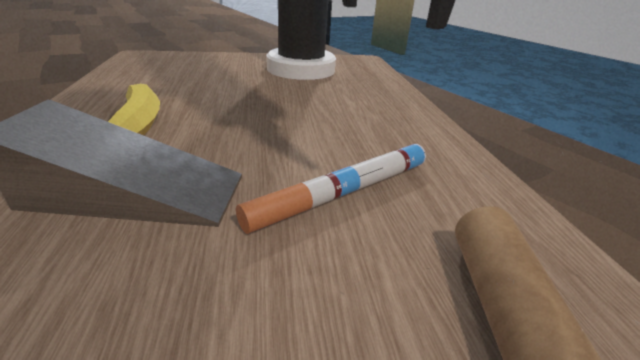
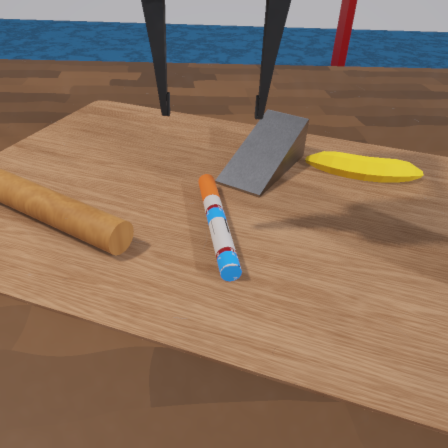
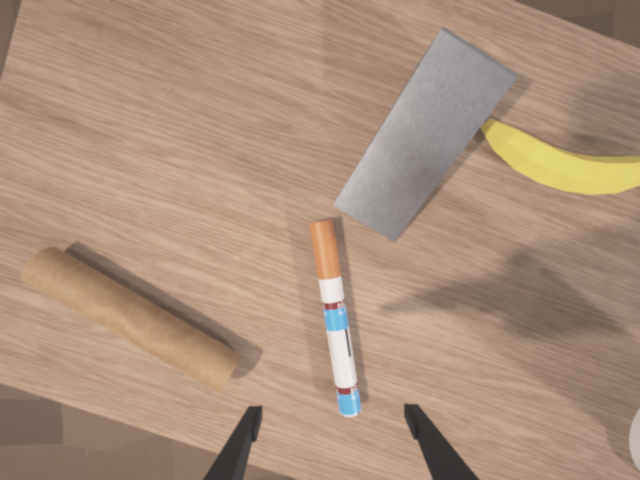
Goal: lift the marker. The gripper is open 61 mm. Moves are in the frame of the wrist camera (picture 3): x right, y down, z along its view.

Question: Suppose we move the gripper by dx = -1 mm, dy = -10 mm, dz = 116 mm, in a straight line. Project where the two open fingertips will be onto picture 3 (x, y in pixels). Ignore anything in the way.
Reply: [287, 322] and [365, 321]

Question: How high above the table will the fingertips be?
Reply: -12 mm

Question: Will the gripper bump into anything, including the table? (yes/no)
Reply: yes

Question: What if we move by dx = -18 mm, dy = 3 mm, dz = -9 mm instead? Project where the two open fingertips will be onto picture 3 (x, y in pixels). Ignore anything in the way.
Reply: [215, 431] and [366, 429]
